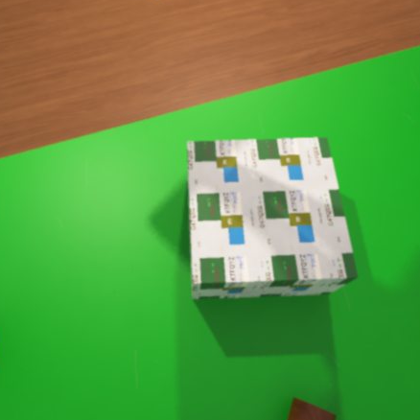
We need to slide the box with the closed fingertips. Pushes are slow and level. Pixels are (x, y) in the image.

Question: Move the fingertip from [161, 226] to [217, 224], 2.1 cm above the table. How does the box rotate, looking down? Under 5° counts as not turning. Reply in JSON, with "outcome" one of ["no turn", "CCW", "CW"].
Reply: {"outcome": "no turn"}
